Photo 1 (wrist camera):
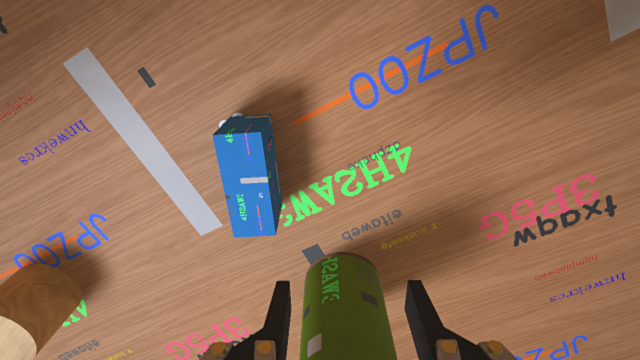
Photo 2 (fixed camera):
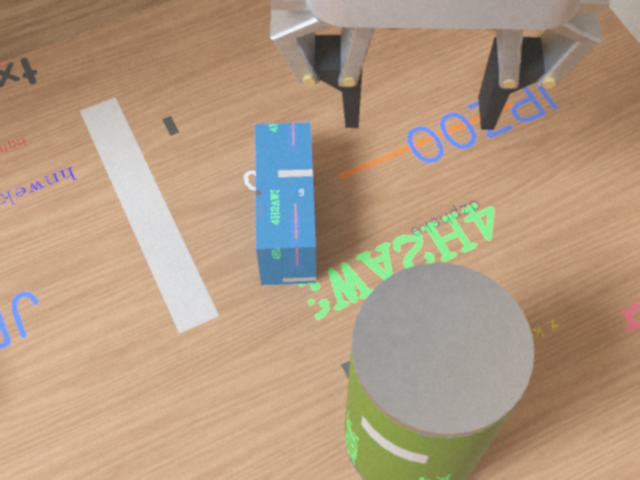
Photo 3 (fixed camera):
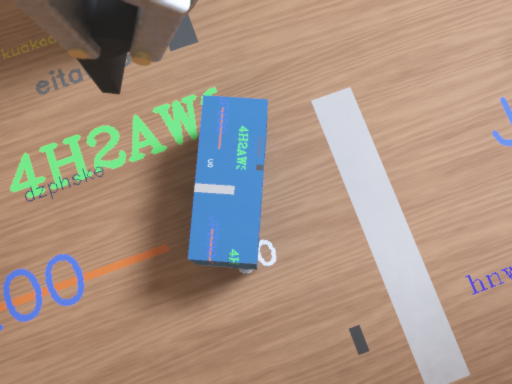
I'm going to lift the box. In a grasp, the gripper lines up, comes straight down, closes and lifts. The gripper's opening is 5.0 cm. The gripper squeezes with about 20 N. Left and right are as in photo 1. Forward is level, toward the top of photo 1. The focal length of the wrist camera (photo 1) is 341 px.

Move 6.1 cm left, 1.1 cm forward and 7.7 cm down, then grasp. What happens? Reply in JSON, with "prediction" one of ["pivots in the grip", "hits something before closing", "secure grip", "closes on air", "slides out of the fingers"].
{"prediction": "closes on air"}
